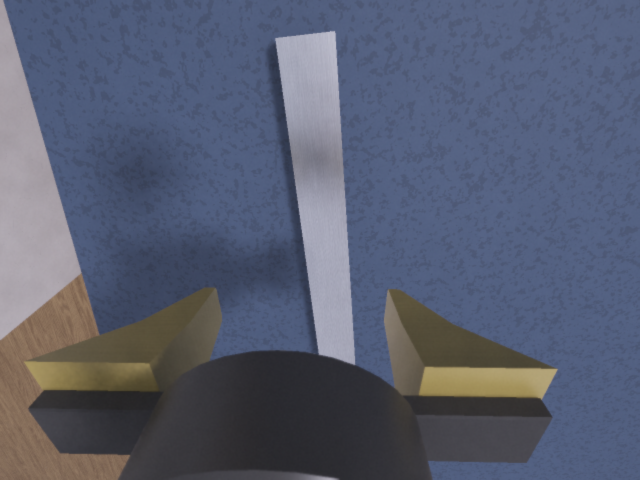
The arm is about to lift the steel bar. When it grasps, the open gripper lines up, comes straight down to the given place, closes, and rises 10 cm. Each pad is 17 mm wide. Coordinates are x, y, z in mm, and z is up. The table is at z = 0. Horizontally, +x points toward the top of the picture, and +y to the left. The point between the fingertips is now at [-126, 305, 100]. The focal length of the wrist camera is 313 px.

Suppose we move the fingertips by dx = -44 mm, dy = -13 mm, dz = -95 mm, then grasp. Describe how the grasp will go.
It's held firmly, and lifts cleanly.

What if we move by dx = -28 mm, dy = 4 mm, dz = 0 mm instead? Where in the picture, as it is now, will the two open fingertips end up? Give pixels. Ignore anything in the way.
[220, 350] and [370, 352]

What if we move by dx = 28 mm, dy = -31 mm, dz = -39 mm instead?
[301, 205] and [445, 205]
